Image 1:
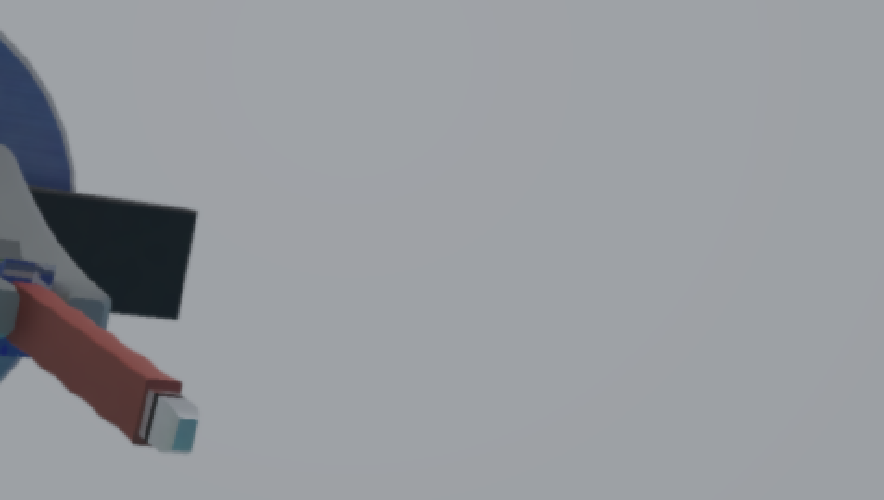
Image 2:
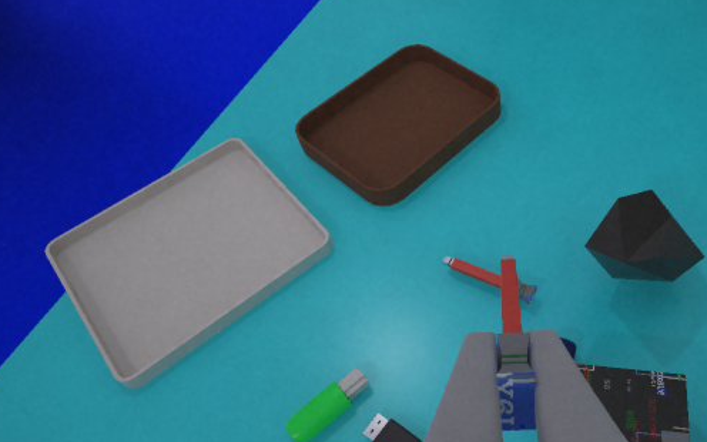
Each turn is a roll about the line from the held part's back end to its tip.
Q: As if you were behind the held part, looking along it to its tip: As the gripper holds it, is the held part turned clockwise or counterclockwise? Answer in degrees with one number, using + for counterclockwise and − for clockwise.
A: 0.6

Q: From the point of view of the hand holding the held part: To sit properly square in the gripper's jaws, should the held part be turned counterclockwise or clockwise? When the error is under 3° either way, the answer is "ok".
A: ok

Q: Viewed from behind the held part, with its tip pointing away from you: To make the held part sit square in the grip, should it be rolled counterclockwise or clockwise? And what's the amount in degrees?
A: Clockwise, 0.6°

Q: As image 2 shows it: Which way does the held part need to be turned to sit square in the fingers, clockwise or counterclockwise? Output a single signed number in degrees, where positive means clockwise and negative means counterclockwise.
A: 0.6
